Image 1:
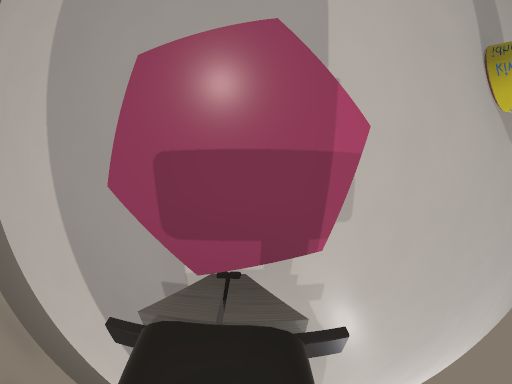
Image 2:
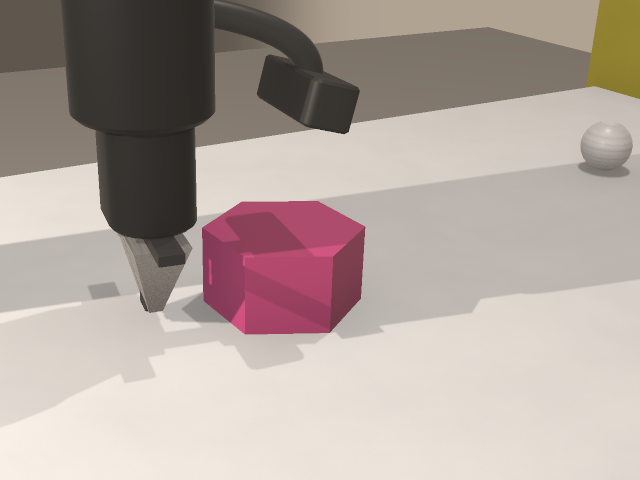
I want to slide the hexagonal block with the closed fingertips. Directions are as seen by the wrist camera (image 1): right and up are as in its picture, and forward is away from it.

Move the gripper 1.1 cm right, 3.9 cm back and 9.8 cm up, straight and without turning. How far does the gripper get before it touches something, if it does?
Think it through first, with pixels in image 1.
Path of the gripper's tip: [229, 278] to [246, 63]
Height above the table: 0.6 cm to 2.0 cm
After 1.9 cm, a finger hits the hexagonal block at [197, 273].
Answer: About 1.9 cm

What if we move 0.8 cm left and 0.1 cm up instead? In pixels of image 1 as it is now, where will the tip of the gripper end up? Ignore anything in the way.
[214, 276]

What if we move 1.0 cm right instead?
[247, 278]
